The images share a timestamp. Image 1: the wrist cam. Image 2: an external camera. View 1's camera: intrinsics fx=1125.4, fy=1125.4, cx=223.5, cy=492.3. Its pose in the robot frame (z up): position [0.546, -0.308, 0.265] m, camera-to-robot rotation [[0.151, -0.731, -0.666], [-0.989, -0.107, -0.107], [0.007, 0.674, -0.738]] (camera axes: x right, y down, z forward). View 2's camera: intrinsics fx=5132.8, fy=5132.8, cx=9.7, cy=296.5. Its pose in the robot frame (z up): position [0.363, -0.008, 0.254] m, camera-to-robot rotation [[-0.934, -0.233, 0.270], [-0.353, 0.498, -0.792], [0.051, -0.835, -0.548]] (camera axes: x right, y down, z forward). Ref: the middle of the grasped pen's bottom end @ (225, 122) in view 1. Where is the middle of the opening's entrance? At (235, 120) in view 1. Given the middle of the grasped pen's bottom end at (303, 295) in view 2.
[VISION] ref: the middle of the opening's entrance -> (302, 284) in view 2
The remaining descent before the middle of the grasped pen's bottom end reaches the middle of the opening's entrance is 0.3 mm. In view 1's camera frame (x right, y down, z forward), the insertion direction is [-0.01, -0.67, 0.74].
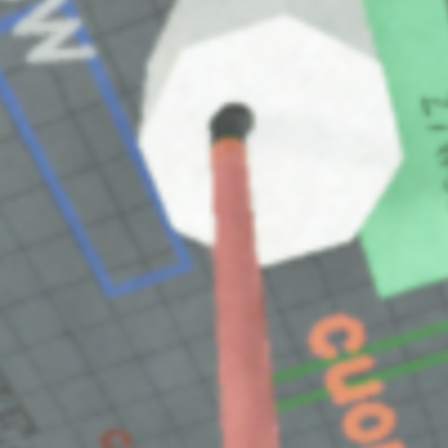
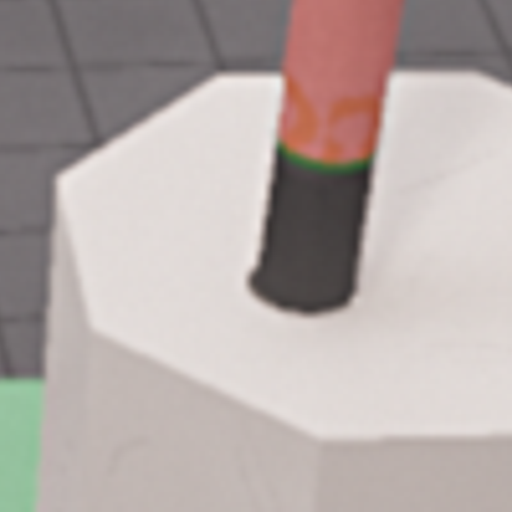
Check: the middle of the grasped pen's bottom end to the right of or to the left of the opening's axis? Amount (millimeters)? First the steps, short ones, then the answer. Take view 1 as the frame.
Leading end at (225, 122), opening at (235, 120)
Gap along the axis ≈ 0.3 mm
Pushed straight in, it lands at (225, 122)
Its miss has a component of 9.4 px to the left
Scale that way ≈ 4.84 px/mm
Offset = 9.4 / 4.84 = 1.9 mm
Answer: 1.9 mm left

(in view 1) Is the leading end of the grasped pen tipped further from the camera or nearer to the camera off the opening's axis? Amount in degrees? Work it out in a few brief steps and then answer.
Leading end at (225, 122)
50 mm back along its center line: (236, 257)
If it were straight, that would be at (228, 246)
The difference has a component of 11.3 px further from the camera
At about 5.06 px/mm, that's 11.3 / 5.06 = 2.2 mm
Its rear end leans asin(2.2 / 50) = 3° that way, so its leading end points nearer to the camera
Answer: 3 deg nearer

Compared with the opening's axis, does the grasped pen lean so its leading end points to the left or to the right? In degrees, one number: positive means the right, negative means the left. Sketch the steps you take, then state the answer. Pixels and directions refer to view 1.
Leading end at (225, 122)
50 mm back along its center line: (236, 257)
If it were straight, that would be at (228, 246)
The difference has a component of 7.8 px to the right
At about 5.73 px/mm, that's 7.8 / 5.73 = 1.4 mm
Its rear end leans asin(1.4 / 50) = 2° that way, so its leading end points to the left
Answer: -2

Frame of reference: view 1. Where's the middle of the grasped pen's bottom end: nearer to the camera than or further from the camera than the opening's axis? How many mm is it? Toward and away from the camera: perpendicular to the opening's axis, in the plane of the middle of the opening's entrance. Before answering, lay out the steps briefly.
View 1: leading end at (225, 122), opening at (235, 120)
View 2: leading end at (303, 295), opening at (302, 284)
Let g be the gap along the axis, d the offset away from view 1's camera, and s the offset to the right in view 1
s ≈ -1.9 mm
In view 1 it looks 0.4 mm out along the axis: 0.41 g + 0.91 d + 0.01 s = 0.4
In view 2 it looks -0.8 mm out along the axis: 0.84 g - 0.04 d + 0.54 s = -0.8
Solving: g = 0.3 mm, d = 0.3 mm
Answer: 0.3 mm further
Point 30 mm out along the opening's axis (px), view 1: (237, 189)
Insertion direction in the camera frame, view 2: [-0.05, 0.84, 0.55]
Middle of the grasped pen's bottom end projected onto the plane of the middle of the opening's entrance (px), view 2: (302, 299)
